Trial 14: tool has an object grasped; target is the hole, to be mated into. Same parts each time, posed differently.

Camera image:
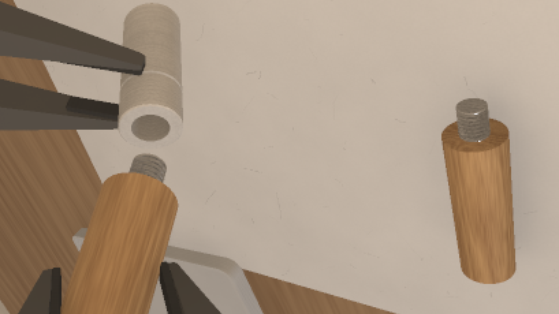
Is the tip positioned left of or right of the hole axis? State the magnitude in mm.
0.0 mm
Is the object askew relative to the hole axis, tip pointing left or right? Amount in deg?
Right, 12.6°

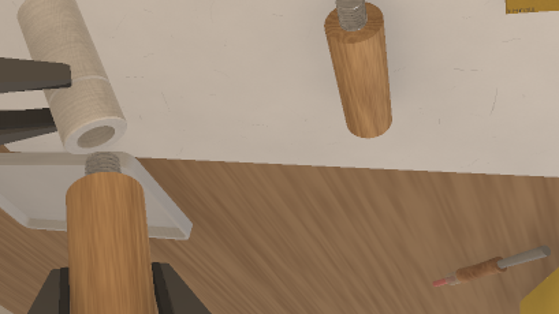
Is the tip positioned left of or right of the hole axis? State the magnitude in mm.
Left, 0.9 mm
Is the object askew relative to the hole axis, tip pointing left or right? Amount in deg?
Right, 12.8°

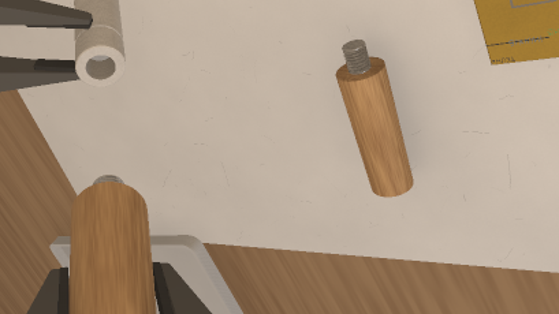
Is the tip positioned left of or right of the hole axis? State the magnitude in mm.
0.0 mm
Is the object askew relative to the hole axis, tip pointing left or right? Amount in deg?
Right, 1.1°

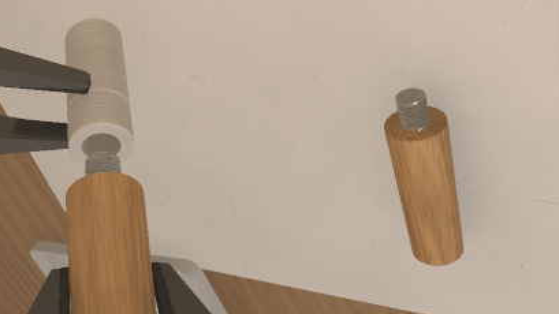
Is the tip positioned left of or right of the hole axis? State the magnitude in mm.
0.0 mm
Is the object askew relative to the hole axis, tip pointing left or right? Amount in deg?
0.0°

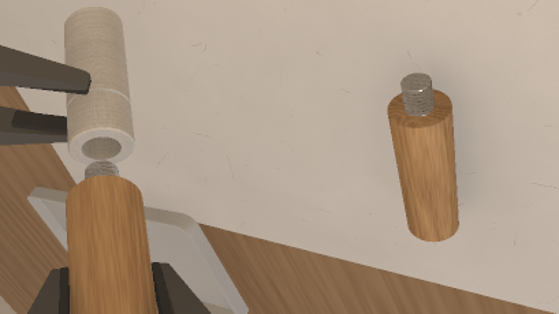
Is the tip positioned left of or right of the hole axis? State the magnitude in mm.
Left, 0.5 mm
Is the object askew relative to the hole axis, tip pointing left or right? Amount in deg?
Left, 0.9°

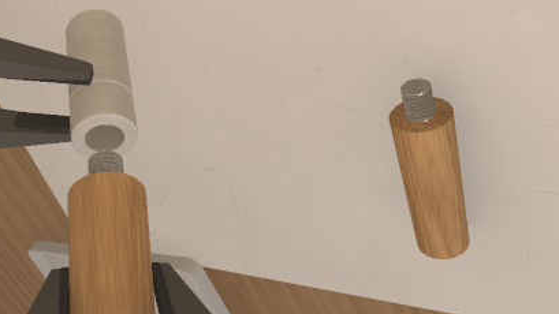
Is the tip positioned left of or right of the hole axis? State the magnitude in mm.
Left, 0.4 mm
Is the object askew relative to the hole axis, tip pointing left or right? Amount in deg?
Right, 2.0°

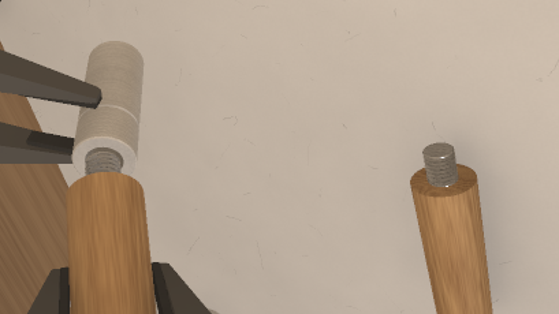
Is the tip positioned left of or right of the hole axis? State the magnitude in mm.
Left, 0.5 mm
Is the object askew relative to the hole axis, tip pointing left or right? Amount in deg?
Left, 8.5°

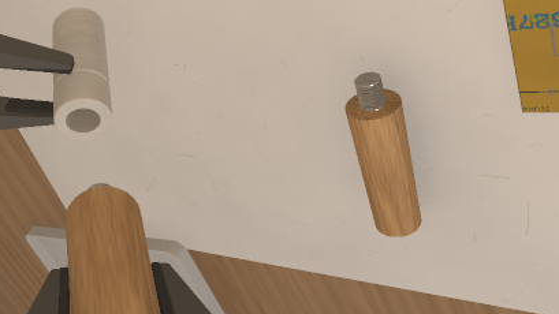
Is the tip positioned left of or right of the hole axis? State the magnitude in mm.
Right, 3.9 mm
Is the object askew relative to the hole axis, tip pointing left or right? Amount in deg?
Left, 1.5°
